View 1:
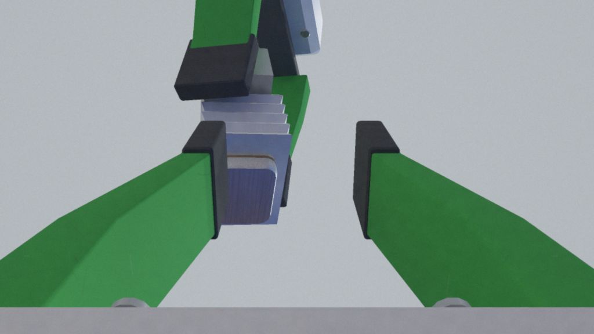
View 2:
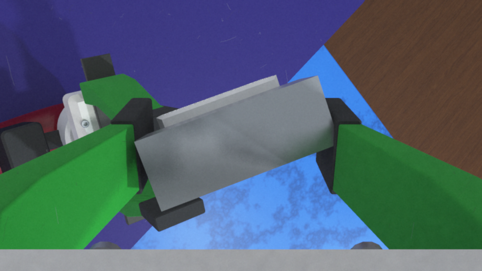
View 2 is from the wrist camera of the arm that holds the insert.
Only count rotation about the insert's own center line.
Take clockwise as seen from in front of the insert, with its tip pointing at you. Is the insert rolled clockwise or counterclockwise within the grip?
Clockwise
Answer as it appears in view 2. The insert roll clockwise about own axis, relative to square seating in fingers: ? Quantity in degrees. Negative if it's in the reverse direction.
-20
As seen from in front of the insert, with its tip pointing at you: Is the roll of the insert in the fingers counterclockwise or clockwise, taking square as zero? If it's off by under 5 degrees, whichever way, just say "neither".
Clockwise
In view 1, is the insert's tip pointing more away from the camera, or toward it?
Toward
